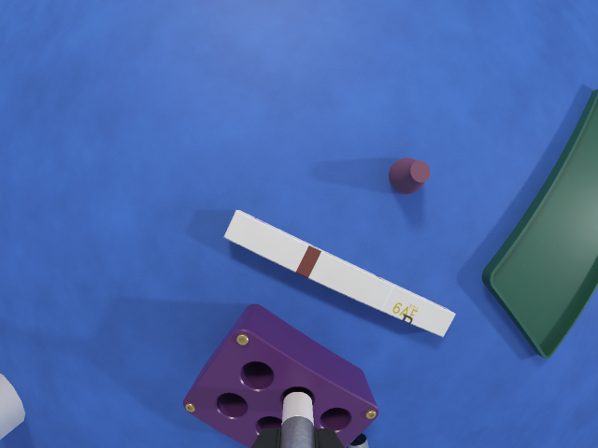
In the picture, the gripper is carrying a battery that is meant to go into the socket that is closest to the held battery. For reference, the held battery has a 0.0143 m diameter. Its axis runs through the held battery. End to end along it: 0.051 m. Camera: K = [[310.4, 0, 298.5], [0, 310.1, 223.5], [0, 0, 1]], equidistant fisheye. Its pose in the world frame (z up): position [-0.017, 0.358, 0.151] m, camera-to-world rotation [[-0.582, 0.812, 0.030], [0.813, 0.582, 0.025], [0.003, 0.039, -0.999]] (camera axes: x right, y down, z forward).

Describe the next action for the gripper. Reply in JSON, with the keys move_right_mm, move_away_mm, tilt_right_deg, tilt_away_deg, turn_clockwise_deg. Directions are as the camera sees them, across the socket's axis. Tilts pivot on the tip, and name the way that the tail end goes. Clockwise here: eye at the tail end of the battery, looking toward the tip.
{"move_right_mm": -0.1, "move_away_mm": -0.2, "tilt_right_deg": 0, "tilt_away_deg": 0, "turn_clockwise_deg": 0}

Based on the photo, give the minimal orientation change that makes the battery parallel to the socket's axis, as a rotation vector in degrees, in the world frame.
[0, 0, 0]

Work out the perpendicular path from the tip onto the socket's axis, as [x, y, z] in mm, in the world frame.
[-0.1, -0.2, 0.0]

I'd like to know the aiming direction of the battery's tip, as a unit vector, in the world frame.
[0.00, 0.00, -1.00]
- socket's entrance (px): (297, 400)
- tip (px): (297, 402)
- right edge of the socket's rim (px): (313, 400)
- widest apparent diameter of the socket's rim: 33 px
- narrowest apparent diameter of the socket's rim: 25 px
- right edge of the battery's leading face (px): (312, 402)
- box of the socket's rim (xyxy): [281, 387, 313, 412]
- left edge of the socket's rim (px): (281, 400)
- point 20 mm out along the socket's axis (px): (297, 424)
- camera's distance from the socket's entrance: 16.5 cm
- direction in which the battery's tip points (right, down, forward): [0.00, -0.04, 1.00]
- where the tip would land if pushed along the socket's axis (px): (297, 400)
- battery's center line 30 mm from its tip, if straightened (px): (297, 440)
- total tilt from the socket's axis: 0.0°
